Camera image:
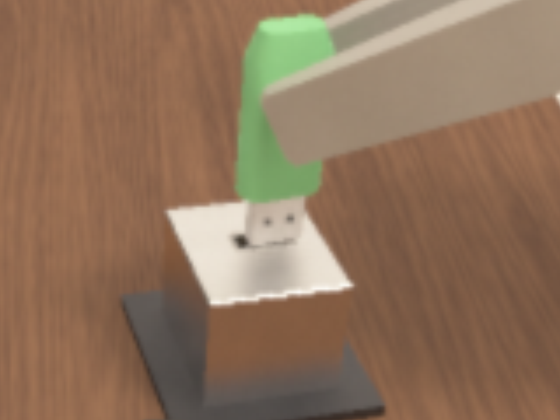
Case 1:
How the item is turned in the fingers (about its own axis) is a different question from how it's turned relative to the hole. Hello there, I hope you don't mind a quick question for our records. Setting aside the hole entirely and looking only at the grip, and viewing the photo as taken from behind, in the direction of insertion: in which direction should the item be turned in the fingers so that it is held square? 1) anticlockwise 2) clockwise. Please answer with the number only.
2

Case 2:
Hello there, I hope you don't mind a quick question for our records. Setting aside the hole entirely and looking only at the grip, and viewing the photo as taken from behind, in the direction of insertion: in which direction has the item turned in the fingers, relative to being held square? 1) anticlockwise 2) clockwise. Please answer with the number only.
1

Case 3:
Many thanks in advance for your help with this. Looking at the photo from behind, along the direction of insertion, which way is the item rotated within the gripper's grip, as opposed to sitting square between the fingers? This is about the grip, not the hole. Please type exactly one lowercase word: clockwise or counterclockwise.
counterclockwise

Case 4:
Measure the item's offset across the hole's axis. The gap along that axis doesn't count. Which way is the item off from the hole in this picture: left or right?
right

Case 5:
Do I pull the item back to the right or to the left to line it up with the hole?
left

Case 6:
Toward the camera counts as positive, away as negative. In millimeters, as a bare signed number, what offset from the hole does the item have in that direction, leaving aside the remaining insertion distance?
3.7

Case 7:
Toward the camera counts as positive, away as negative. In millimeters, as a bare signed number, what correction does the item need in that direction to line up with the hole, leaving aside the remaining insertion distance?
-3.7

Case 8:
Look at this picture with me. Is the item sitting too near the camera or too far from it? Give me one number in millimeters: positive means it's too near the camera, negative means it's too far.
+3.7 mm
